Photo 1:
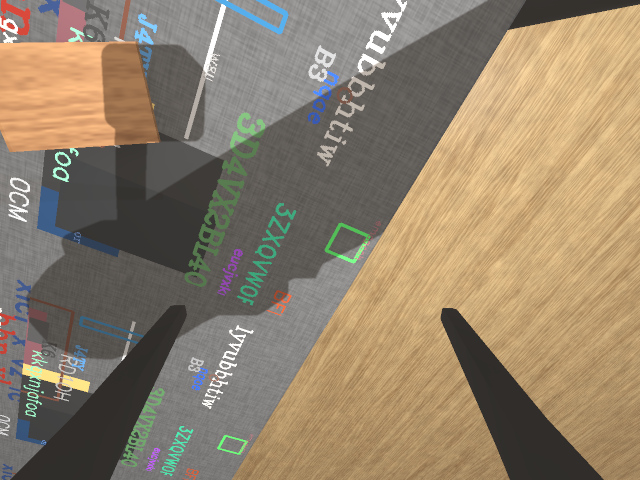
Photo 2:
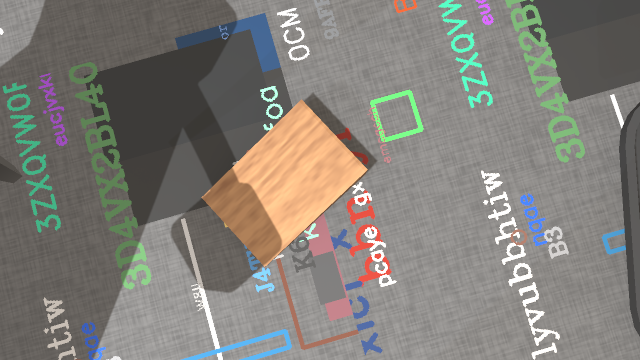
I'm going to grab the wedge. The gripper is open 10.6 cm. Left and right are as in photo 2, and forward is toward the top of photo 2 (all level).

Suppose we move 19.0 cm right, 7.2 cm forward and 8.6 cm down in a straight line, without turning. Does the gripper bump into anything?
No.
